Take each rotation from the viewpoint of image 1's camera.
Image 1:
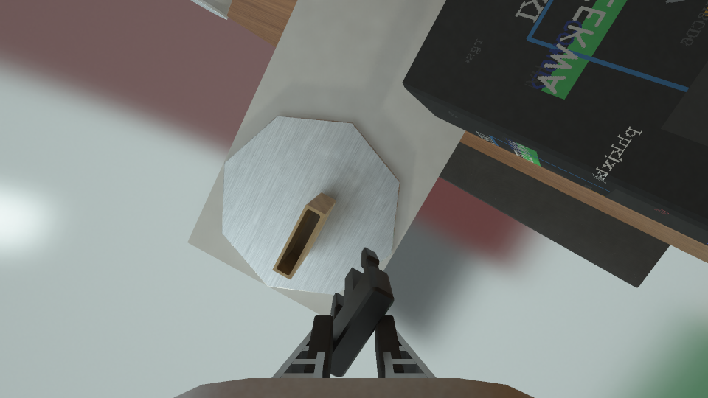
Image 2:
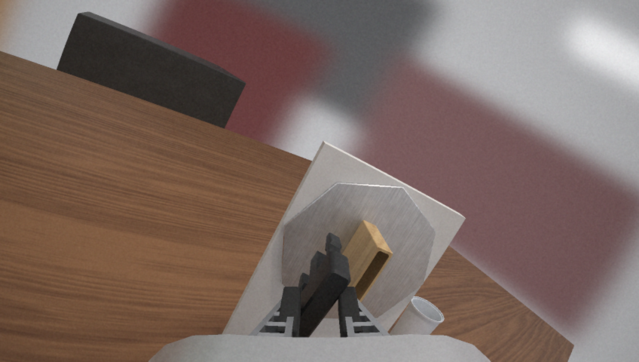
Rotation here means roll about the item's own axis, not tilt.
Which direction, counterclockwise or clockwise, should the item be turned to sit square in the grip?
Counterclockwise

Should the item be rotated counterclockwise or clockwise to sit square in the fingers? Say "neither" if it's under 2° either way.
Counterclockwise
